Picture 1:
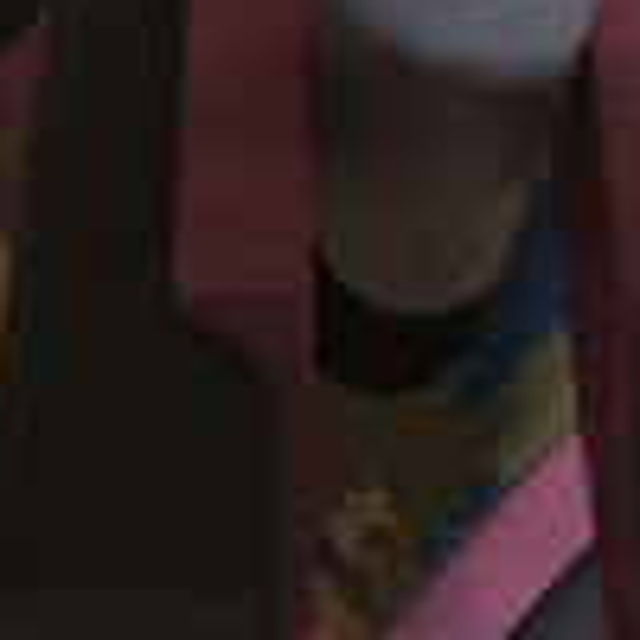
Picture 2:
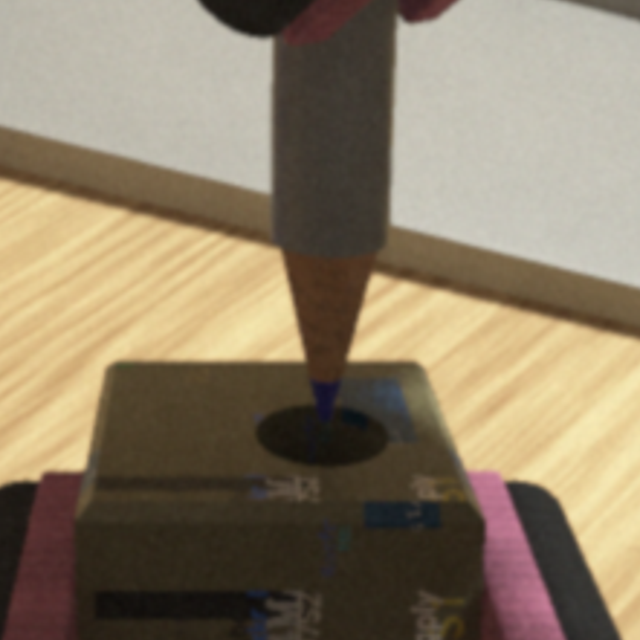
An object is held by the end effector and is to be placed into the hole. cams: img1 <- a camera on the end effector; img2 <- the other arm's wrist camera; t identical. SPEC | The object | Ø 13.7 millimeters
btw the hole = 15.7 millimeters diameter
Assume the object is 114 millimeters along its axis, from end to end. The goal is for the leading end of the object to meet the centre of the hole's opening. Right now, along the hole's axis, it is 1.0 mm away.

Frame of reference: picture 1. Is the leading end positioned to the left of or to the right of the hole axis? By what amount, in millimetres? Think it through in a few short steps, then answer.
Leading end at [403, 265], hole at [381, 281]
Gap along the axis ≈ 1.0 mm
Pushed straight in, it lands at [402, 268]
Its miss has a component of 22.0 px to the right
Scale that way ≈ 13.58 px/mm
Offset = 22.0 / 13.58 = 1.6 mm
=> right, 1.6 mm

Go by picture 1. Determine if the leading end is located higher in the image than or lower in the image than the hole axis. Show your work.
Leading end at [403, 265], hole at [381, 281]
Gap along the axis ≈ 1.0 mm
Pushed straight in, it lands at [402, 268]
Its miss has a component of 13.2 px toward the top of the picture
Scale that way ≈ 14.35 px/mm
Offset = 13.2 / 14.35 = 0.9 mm
=> higher
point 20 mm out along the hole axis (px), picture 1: [387, 229]
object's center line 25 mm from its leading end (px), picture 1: [414, 196]
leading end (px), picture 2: [324, 418]
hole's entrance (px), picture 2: [322, 434]
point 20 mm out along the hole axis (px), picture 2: [325, 272]
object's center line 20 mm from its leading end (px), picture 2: [328, 258]
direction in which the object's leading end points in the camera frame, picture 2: [0.00, 0.97, 0.23]
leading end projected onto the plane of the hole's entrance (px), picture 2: [324, 426]
